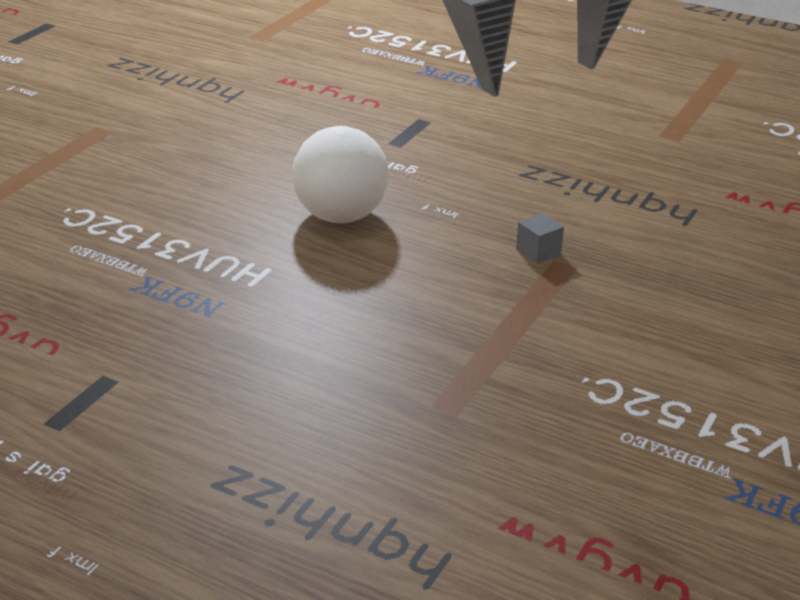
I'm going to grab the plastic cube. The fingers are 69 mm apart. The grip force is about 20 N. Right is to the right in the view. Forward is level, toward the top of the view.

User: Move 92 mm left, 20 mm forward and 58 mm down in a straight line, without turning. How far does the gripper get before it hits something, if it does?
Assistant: All the way
